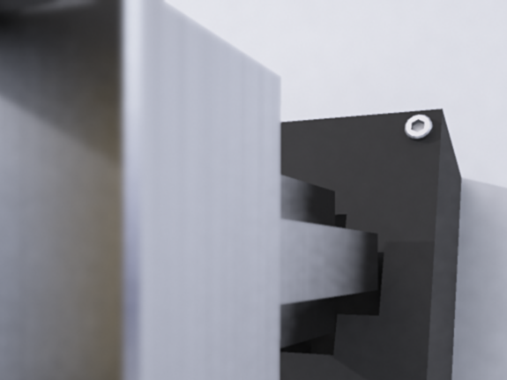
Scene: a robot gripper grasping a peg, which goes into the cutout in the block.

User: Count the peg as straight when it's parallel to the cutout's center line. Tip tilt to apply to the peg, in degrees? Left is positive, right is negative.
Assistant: +3°
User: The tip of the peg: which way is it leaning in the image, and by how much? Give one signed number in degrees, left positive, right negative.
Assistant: -3°
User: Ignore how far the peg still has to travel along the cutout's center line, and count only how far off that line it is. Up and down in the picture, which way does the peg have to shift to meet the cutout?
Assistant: Down
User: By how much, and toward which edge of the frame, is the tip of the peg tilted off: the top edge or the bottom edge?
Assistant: 18° toward the top edge
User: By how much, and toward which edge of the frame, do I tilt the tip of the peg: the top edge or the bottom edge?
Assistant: 18° toward the bottom edge
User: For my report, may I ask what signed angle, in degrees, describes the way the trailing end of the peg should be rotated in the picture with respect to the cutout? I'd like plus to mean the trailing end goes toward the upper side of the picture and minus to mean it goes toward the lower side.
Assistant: +18°
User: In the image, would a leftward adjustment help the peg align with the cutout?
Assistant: Yes
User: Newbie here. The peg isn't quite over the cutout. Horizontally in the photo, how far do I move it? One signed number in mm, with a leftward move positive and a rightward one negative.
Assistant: +2.7 mm
